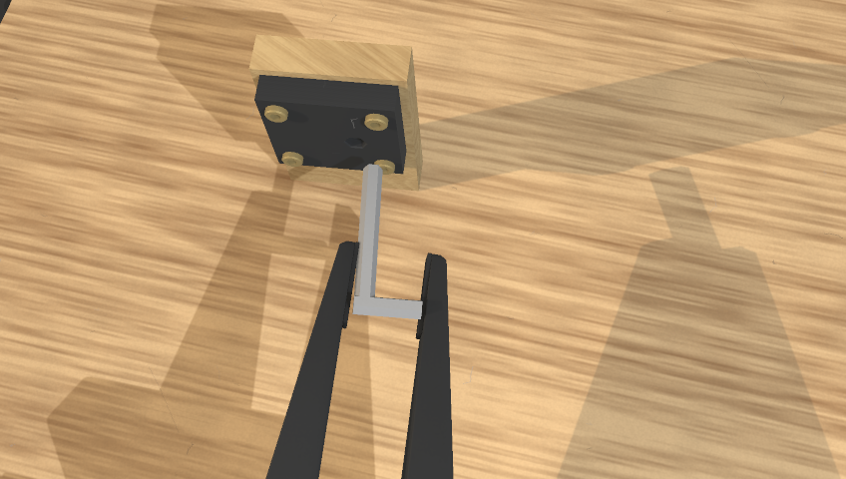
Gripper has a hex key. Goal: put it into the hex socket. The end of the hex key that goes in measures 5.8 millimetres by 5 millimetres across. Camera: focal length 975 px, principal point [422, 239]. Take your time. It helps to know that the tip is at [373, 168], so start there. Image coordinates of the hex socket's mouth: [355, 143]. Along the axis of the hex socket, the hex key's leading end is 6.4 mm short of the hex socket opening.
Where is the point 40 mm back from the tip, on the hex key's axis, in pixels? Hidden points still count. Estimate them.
[365, 287]
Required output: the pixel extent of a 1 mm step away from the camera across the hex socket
1.5
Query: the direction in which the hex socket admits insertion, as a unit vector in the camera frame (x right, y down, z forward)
[0.12, -0.92, 0.38]
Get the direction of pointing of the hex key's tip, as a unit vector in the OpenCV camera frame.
[0.03, -0.87, 0.49]
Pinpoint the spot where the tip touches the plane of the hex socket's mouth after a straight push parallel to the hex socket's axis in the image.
[376, 149]
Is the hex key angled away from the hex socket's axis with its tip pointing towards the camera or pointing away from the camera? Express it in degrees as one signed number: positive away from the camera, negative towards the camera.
8
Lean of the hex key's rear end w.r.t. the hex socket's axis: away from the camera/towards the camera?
towards
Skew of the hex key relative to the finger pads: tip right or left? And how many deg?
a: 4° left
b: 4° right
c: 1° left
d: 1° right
a
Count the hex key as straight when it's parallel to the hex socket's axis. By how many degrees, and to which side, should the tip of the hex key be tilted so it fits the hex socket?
4° to the right
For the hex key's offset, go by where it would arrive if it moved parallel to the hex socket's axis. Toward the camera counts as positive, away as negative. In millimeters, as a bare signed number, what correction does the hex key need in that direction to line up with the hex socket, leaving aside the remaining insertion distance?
1.9
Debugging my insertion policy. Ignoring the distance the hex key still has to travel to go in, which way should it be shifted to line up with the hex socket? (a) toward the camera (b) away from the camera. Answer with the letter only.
a
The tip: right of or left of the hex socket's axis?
right
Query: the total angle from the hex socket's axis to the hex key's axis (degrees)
9°
